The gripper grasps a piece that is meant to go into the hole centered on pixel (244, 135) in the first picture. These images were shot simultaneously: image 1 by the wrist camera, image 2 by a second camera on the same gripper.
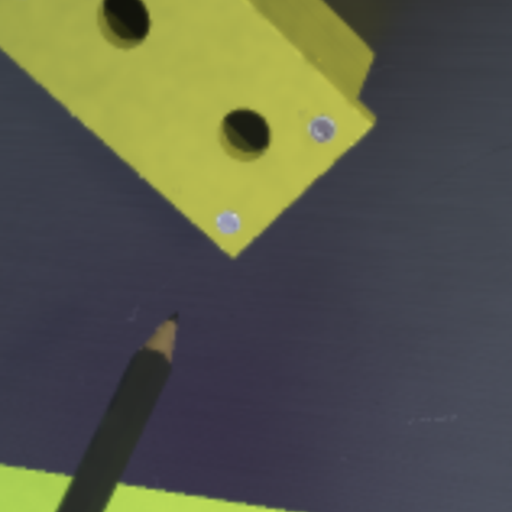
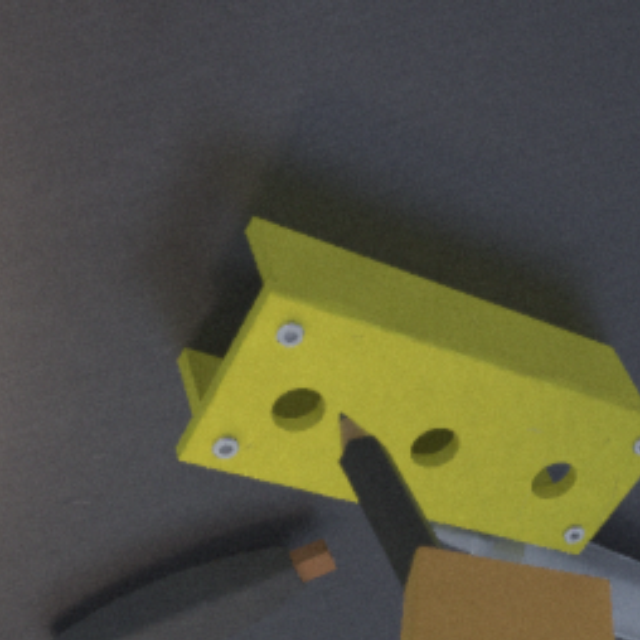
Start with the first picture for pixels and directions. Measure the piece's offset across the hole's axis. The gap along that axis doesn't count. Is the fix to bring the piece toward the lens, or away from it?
Toward the lens, 19 mm.
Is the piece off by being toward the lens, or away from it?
Away from the lens, 19 mm.
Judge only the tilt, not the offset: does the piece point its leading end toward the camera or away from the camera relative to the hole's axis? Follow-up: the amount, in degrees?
Toward, 10°
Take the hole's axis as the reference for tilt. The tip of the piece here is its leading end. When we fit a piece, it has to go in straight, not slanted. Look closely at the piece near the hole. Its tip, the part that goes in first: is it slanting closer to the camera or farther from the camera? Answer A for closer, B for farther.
A
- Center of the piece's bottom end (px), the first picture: (175, 313)
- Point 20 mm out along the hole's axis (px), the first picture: (213, 195)
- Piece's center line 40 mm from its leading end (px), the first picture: (86, 497)
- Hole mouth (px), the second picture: (298, 410)
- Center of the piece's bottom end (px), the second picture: (341, 414)
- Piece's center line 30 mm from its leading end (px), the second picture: (404, 532)
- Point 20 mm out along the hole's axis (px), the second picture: (328, 494)
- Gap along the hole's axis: 25 mm
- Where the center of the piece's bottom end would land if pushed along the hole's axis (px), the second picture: (301, 308)
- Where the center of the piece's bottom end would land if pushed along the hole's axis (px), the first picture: (214, 236)
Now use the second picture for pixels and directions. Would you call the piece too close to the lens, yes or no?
Yes
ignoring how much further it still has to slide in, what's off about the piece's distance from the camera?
it's too close
